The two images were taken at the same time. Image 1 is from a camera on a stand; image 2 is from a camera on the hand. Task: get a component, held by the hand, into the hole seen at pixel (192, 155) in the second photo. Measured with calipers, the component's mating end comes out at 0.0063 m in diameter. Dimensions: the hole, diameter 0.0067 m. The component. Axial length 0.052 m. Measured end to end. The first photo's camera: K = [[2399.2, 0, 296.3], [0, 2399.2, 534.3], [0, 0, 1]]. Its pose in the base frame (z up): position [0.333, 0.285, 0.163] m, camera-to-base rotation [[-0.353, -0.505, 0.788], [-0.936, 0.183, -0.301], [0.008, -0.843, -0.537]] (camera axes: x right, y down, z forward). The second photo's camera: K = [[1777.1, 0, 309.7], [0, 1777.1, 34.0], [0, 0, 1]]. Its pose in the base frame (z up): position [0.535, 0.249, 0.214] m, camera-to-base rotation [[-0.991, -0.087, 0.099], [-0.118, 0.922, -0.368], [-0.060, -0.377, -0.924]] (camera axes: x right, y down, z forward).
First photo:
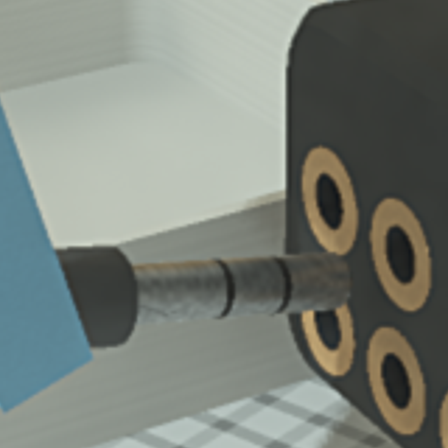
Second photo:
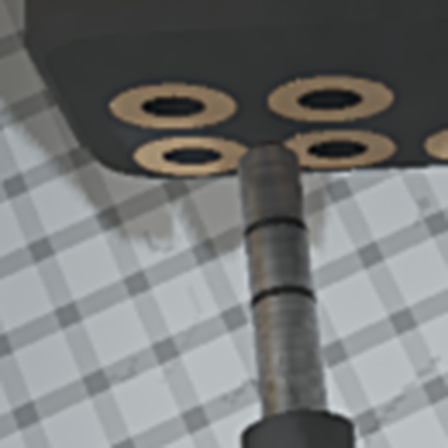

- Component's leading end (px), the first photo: (340, 280)
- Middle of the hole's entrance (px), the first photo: (327, 324)
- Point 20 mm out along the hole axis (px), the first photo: (174, 362)
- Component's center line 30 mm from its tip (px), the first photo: (111, 296)
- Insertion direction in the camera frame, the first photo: [0.87, -0.25, 0.41]
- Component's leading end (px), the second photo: (267, 153)
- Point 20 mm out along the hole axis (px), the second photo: (192, 339)
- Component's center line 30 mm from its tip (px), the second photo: (297, 432)
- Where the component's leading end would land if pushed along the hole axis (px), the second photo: (266, 120)
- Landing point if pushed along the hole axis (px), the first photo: (368, 273)
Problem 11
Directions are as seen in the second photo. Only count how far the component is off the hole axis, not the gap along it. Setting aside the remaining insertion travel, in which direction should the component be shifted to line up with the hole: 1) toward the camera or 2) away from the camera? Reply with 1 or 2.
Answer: 2
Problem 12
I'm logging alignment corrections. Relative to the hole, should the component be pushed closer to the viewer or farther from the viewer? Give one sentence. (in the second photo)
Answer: It should be pushed farther from the viewer.
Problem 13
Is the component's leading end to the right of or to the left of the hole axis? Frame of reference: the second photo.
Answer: Right
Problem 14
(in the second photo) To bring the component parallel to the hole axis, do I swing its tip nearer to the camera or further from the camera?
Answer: Nearer
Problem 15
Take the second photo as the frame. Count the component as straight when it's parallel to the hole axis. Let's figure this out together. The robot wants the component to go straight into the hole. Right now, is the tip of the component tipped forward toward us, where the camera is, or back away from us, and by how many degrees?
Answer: Back away from us, 12.5 degrees.
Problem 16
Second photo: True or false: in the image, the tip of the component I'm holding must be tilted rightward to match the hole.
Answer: True
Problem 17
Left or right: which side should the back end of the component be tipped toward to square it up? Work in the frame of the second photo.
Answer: Left
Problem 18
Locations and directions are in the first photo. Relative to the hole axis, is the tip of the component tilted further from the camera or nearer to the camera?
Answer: Further
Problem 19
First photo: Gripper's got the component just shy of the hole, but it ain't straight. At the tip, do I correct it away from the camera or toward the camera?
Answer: Toward
